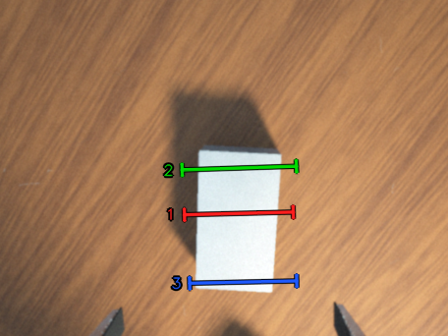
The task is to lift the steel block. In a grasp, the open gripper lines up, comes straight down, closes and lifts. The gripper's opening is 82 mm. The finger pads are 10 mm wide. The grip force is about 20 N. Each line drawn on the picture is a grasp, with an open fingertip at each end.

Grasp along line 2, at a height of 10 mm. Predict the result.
It swings in the fingers, since they grip too far from its center of mass.
